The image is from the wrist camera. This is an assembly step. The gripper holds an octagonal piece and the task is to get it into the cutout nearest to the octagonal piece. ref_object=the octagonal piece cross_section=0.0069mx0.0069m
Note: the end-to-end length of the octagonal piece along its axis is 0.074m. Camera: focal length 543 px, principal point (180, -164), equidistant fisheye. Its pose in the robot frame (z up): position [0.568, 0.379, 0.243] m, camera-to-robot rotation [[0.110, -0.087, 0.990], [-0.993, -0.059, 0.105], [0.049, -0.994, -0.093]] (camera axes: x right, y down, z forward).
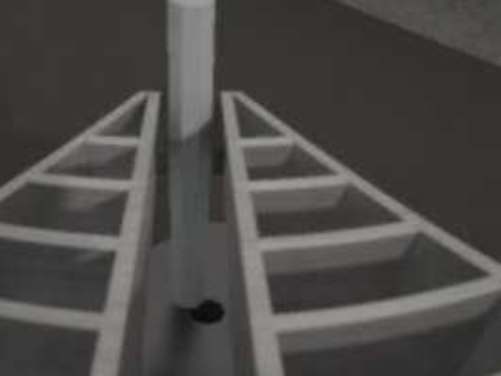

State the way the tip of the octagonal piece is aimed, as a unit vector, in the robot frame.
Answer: [-0.01, -0.05, -1.00]

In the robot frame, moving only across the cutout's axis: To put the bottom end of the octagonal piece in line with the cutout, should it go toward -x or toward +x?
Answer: -x

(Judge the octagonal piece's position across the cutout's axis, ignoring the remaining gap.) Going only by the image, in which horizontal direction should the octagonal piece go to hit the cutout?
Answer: Rightward

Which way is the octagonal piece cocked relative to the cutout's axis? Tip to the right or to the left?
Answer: Right

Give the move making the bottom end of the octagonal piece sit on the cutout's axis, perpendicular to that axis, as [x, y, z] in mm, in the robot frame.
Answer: [-1.9, -4.4, 0.0]

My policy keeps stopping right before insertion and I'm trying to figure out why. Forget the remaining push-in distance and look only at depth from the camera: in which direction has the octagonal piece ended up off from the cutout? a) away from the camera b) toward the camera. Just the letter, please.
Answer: a

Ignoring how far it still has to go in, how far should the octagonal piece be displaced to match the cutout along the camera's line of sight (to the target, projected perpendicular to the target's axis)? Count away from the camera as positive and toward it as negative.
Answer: -1.8 mm

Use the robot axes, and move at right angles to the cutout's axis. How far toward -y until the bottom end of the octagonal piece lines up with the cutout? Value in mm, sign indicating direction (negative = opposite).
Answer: 4.4

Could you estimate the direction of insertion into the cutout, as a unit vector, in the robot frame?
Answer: [0.00, 0.00, -1.00]
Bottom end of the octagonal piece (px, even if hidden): (188, 296)
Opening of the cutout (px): (207, 311)
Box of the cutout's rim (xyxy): [189, 298, 225, 324]
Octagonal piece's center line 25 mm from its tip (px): (189, 223)
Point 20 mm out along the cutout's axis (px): (215, 257)
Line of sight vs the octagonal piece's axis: 37°
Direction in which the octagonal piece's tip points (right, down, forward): [0.00, 1.00, 0.08]

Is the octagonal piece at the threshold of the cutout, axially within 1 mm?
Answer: No
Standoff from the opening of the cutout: 2.8 mm
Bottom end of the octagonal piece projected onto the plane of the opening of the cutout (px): (187, 303)
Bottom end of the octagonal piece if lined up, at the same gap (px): (208, 304)
